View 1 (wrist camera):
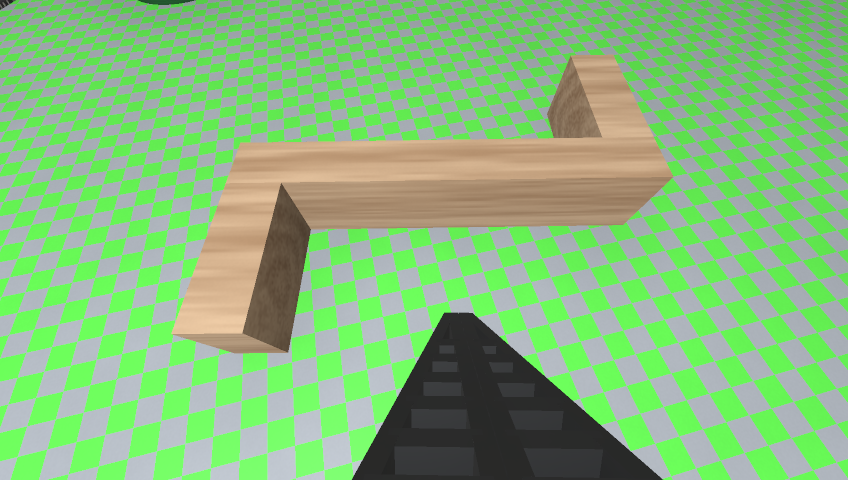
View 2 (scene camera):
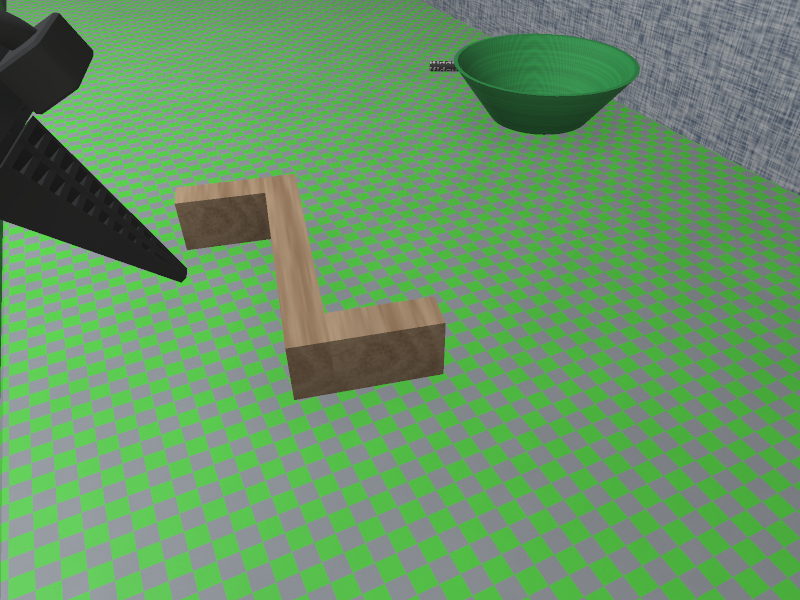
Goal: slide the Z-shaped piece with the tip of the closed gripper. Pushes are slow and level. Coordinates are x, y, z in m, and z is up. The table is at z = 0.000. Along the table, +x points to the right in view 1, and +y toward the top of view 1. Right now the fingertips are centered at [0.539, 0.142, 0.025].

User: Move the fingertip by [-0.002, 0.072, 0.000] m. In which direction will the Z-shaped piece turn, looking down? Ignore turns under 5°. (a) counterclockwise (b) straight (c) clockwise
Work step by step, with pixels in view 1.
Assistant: The push goes from [458, 318] to [445, 154].
In view 1, it goes mostly up.
The center of mass is at [445, 186]. Projected to the push's height, it's at [446, 175].
The push's line passes through the center of mass.
Pushing up, through the center of mass, slides it with almost no turn.
Answer: b

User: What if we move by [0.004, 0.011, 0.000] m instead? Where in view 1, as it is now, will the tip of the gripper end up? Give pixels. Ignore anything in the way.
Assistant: [468, 287]

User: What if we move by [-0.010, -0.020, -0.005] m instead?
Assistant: [426, 386]
